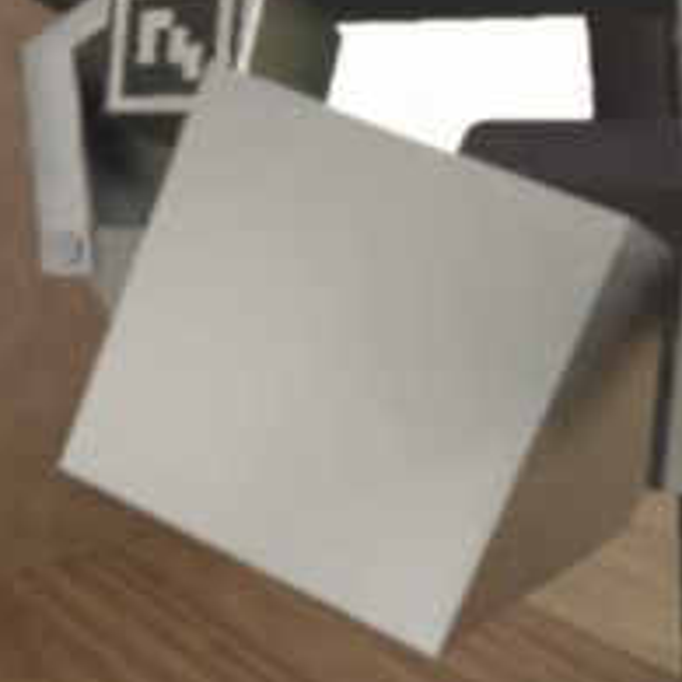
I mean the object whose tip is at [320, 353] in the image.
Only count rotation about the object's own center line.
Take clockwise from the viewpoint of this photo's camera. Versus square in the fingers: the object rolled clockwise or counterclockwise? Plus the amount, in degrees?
Clockwise, 19°
